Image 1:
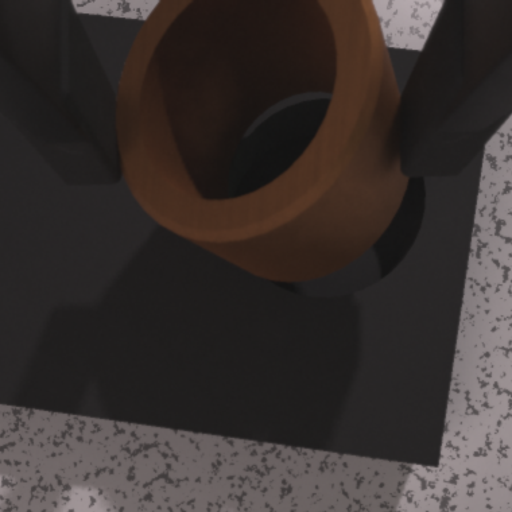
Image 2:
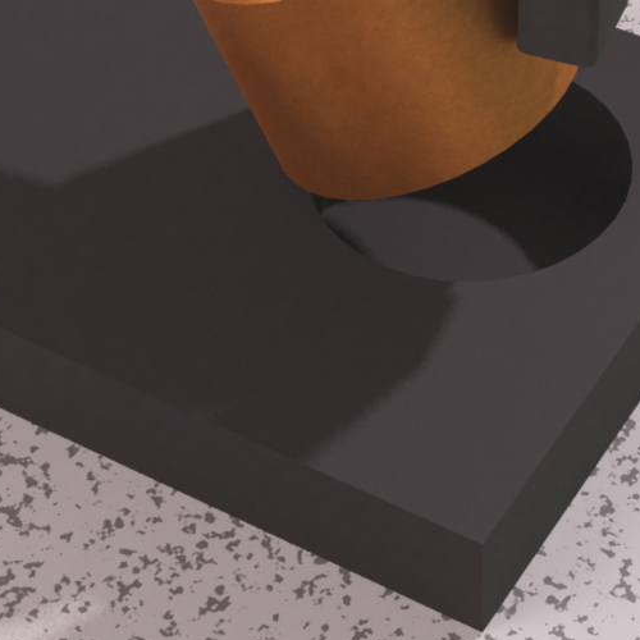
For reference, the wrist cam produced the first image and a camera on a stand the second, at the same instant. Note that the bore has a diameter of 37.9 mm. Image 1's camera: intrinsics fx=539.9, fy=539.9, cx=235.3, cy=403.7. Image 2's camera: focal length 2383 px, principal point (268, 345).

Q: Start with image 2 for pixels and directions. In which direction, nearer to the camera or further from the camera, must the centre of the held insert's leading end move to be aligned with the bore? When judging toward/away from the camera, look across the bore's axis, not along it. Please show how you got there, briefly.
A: Image 2: leading end at (426, 90), bore at (468, 164)
Image 1: leading end at (299, 173), bore at (324, 198)
Let g be the gap along the axis, d the offset away from image 2's camera, and s the offset to the right in image 2
s ≈ -4.7 mm
In image 2 it looks 8.5 mm out along the axis: 0.72 g + 0.69 d + 0.01 s = 8.5
In image 1 it looks -5.5 mm across the axis (right is positive): -0.63 d + 0.77 s = -5.5
Solving: g = 9.0 mm, d = 3.0 mm
Answer: nearer
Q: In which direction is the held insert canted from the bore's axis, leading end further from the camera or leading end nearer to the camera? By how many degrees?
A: 8 deg nearer
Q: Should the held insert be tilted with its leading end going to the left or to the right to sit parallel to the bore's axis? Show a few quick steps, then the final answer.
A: Leading end at (426, 90)
10 mm back along its center line: (394, 22)
If it were straight, that would be at (425, 23)
The difference has a component of 31.4 px to the left
At about 8.94 px/mm, that's 31.4 / 8.94 = 3.5 mm
Its tail end leans asin(3.5 / 10) = 20° that way, so its leading end points to the right
Answer: left
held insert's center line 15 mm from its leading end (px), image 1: (268, 136)
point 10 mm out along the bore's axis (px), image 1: (331, 176)
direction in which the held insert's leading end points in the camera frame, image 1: [0.42, -0.02, 0.91]
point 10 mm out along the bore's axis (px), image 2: (468, 100)
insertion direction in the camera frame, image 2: [0.07, 0.67, 0.74]
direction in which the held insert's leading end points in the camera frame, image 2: [0.41, 0.71, 0.57]
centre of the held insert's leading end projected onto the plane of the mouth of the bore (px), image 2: (428, 147)
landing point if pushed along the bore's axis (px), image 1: (295, 193)
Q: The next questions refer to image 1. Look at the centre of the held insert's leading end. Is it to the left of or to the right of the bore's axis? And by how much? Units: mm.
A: 5.5 mm left
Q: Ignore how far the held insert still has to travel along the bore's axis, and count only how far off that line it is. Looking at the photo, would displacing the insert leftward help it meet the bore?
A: No
